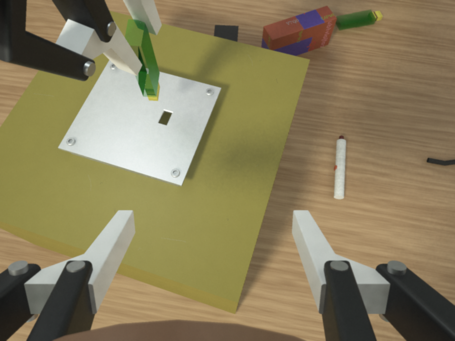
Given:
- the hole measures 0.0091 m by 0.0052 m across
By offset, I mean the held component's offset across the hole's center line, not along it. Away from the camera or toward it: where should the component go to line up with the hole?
Toward it
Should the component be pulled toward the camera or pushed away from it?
pulled
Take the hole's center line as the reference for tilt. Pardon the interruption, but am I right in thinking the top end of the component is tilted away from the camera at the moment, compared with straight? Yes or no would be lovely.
No
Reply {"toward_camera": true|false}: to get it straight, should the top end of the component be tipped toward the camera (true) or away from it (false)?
{"toward_camera": false}
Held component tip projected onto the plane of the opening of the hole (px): (161, 114)
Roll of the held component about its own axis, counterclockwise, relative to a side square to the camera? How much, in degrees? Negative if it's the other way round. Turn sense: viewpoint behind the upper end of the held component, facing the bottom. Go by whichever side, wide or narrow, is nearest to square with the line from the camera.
-23
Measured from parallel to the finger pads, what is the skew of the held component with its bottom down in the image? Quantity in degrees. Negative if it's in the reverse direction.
+12
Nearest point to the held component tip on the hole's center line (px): (159, 96)
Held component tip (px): (154, 94)
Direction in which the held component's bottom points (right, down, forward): [-0.01, 0.33, 0.94]
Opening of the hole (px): (165, 117)
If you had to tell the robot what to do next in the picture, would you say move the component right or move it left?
I'd say move it right.
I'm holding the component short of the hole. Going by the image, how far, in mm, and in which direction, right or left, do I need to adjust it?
1.9 mm, right
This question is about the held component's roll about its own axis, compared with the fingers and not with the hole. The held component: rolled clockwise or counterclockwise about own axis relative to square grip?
Counterclockwise
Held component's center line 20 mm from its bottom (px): (147, 72)
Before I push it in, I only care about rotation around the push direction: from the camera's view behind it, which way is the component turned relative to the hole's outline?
Counterclockwise
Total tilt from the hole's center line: 5°
